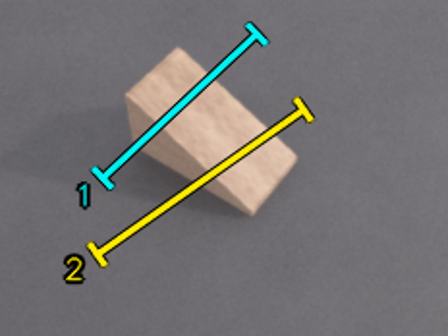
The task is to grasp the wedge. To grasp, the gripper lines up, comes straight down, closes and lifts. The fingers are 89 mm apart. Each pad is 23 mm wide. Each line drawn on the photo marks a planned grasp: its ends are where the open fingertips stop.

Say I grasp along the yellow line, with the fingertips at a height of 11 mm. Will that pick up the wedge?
Yes
